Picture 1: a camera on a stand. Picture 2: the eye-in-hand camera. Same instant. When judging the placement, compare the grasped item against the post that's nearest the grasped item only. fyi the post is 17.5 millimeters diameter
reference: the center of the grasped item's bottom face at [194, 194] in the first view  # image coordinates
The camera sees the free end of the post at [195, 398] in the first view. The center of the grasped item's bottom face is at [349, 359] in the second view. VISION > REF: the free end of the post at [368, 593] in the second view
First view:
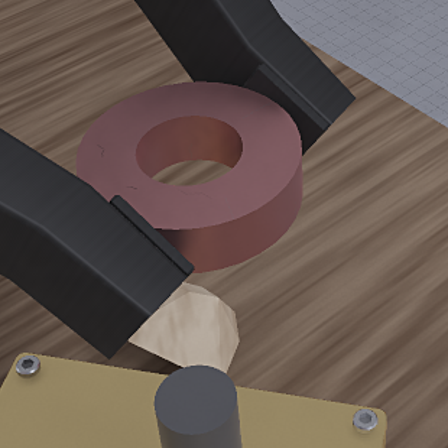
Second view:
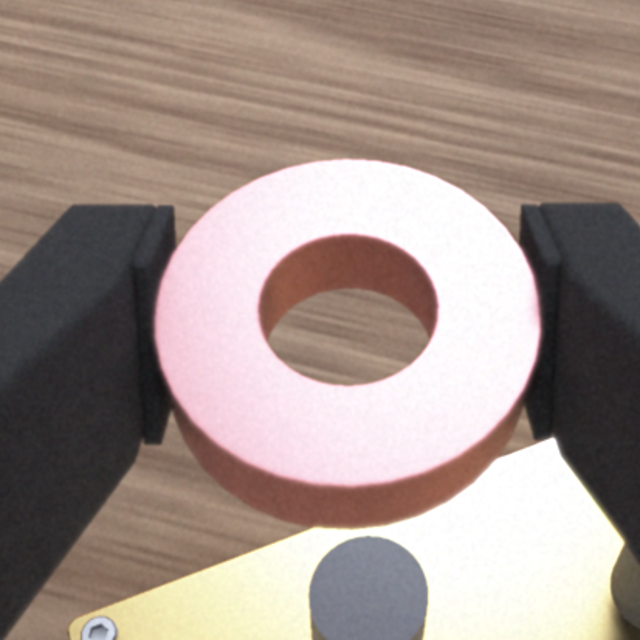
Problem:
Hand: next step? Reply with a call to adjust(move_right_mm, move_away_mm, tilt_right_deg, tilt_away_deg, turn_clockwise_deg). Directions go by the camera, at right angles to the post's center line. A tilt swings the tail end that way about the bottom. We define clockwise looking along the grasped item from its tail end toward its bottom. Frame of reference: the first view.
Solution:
adjust(-4.6, 0.5, 0, 0, 0)
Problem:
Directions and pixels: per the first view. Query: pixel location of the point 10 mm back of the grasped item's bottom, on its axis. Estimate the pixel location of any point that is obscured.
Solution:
[189, 151]
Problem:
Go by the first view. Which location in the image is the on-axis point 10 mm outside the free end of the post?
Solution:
[191, 369]
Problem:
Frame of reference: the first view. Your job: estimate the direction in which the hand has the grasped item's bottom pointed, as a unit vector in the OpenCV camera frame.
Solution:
[0.02, 0.79, 0.62]
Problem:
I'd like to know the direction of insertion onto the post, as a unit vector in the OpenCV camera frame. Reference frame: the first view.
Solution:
[0.02, 0.79, 0.62]
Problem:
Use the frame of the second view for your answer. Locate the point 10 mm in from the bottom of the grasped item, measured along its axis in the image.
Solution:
[348, 308]
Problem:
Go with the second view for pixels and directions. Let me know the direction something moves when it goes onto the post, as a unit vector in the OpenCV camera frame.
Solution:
[-0.04, 0.64, 0.77]
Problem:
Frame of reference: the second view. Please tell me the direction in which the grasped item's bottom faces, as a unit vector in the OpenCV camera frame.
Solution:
[-0.04, 0.64, 0.77]
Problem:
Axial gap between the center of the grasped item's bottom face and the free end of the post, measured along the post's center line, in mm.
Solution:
58.6 mm
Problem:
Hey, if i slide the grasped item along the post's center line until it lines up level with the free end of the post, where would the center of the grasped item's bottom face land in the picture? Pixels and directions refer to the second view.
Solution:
[349, 568]
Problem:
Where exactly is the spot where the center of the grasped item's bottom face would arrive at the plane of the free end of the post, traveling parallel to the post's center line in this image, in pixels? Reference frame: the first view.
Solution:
[217, 397]
